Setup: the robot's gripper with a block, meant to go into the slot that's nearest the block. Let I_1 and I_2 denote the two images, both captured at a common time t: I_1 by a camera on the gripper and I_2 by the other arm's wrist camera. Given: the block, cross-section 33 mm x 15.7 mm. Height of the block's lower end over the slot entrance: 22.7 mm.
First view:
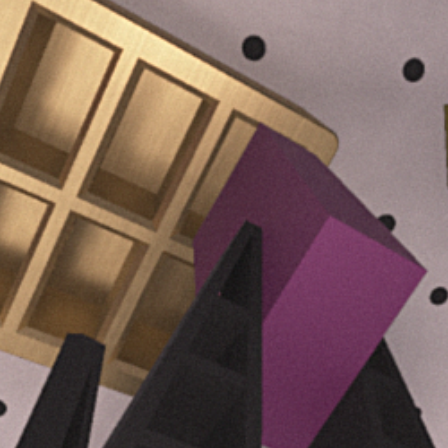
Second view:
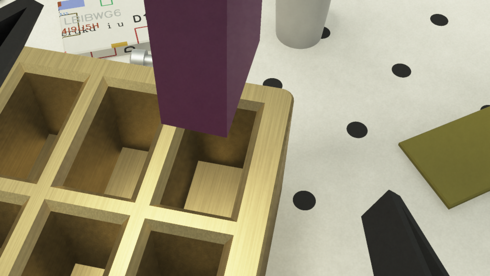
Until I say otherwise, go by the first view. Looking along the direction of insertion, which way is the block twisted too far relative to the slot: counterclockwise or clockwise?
clockwise
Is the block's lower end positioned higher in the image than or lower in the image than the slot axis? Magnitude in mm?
4.5 mm higher
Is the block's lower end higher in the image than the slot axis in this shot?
Yes
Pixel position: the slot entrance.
(237, 193)
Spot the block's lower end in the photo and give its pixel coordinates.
(254, 198)
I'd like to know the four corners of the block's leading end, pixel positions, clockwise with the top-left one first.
(260, 121), (316, 155), (248, 268), (192, 240)
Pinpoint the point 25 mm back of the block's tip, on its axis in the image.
(266, 228)
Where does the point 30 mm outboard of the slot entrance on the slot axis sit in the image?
(247, 225)
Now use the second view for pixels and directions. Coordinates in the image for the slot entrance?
(211, 150)
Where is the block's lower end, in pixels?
(213, 79)
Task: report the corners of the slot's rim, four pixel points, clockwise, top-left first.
(194, 96), (257, 106), (230, 213), (158, 200)
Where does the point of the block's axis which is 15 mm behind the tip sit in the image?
(212, 34)
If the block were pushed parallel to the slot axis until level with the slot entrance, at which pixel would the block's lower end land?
(215, 136)
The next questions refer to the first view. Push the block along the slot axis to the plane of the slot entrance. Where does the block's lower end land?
(245, 177)
